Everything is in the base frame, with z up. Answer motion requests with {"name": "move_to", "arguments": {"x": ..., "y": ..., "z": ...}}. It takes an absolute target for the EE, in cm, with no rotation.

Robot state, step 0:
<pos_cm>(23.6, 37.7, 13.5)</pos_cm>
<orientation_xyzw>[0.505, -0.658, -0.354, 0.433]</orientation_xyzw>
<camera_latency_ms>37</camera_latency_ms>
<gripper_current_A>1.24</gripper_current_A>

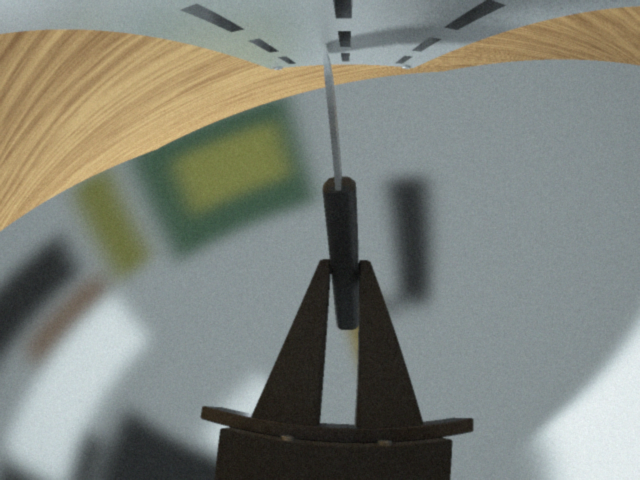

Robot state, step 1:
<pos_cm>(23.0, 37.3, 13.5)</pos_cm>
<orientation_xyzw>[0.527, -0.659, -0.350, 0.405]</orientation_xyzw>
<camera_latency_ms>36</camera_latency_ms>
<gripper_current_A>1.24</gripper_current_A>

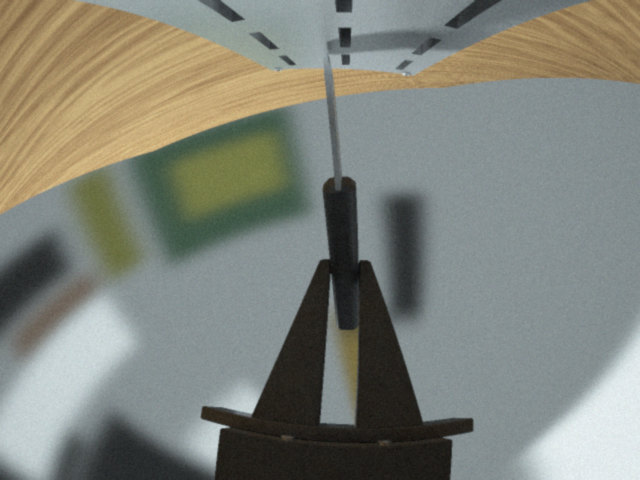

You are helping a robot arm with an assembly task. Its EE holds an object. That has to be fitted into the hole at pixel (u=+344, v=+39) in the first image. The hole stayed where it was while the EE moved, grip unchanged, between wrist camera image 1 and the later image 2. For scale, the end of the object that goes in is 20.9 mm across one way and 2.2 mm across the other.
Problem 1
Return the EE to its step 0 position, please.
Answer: {"name": "move_to", "arguments": {"x": 23.6, "y": 37.7, "z": 13.5}}
